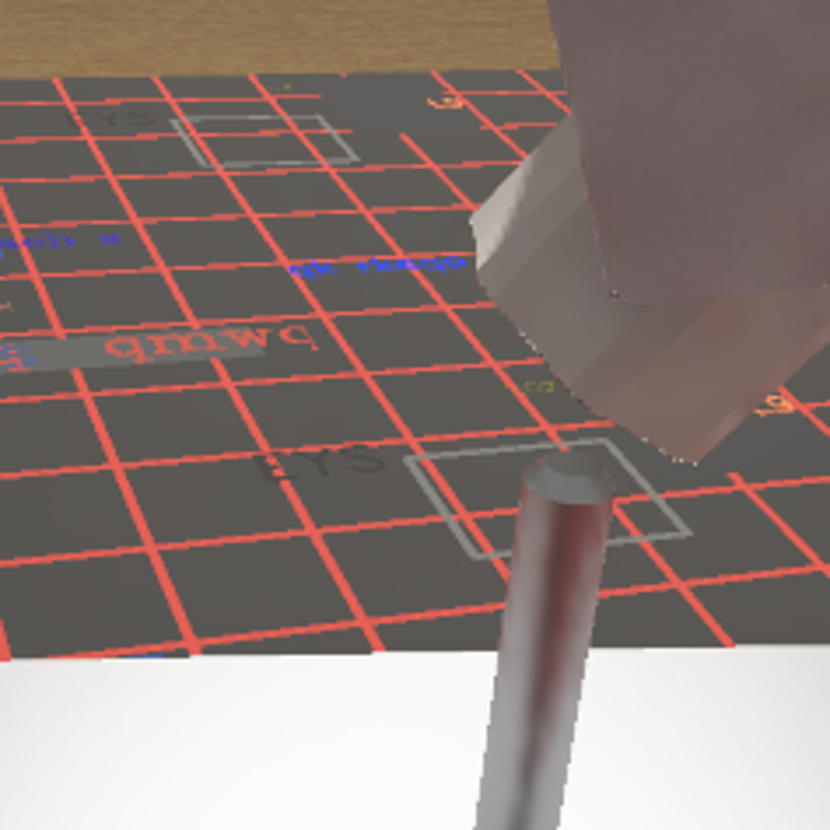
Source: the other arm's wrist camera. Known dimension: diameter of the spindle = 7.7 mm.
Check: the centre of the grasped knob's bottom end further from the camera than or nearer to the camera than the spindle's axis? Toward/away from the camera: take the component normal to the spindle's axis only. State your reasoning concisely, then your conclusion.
Bottom at [590, 336], spindle at [571, 463]
Gap along the axis ≈ 8.0 mm
Pushed straight on, it lands at [578, 420]
Its miss has a component of 43.2 px further from the camera
Scale that way ≈ 5.54 px/mm
Offset = 43.2 / 5.54 = 7.8 mm
Final answer: further
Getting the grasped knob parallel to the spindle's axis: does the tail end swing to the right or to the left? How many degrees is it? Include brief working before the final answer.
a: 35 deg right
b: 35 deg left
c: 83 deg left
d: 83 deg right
Bottom at [590, 336]
10 mm back along its center line: [674, 253]
If it were straight, that would be at [608, 224]
The difference has a component of 70.3 px to the right
At about 12.42 px/mm, that's 70.3 / 12.42 = 5.7 mm
Its tail end leans asin(5.7 / 10) = 35° that way, so its bottom points to the left
Final answer: b
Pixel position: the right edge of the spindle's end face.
[598, 467]
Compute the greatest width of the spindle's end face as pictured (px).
54 px
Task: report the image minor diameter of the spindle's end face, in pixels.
25 px
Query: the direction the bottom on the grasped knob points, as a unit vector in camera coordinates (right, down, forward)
[-0.64, 0.65, 0.41]
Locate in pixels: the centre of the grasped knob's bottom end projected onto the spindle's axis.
[585, 376]
